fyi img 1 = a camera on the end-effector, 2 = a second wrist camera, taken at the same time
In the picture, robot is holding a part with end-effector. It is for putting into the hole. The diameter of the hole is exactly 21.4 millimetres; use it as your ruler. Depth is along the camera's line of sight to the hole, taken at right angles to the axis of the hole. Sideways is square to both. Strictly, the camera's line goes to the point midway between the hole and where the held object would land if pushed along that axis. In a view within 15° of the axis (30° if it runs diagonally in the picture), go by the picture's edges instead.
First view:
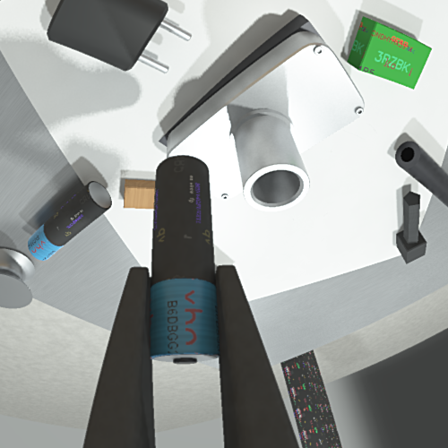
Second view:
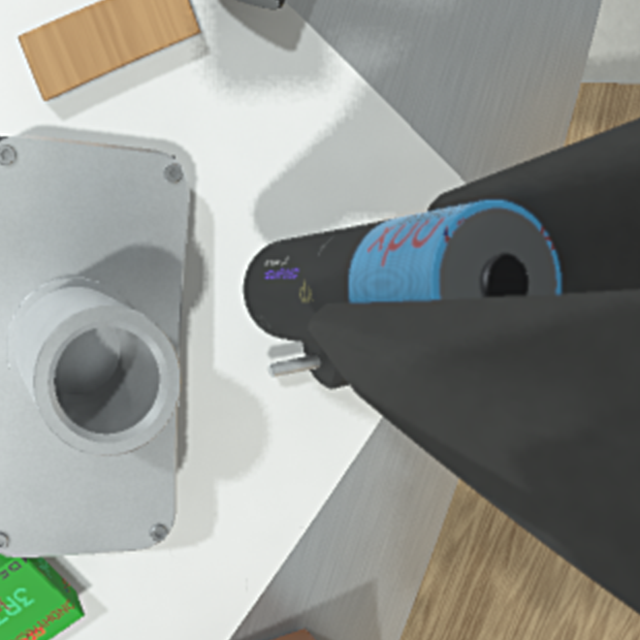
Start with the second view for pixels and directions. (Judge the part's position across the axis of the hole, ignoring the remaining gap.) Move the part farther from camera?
No
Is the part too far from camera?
Yes
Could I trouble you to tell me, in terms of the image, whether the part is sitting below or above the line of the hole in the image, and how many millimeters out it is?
Above, 32.2 mm
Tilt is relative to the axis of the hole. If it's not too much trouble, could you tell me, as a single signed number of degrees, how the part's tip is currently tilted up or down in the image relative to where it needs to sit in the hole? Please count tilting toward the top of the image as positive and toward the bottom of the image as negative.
-4°
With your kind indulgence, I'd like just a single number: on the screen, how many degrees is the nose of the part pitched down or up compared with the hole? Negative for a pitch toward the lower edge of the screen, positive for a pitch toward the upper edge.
-4°
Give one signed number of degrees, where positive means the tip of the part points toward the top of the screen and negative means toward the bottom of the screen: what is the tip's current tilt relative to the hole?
-4
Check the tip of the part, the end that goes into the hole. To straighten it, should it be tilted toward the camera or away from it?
Toward the camera
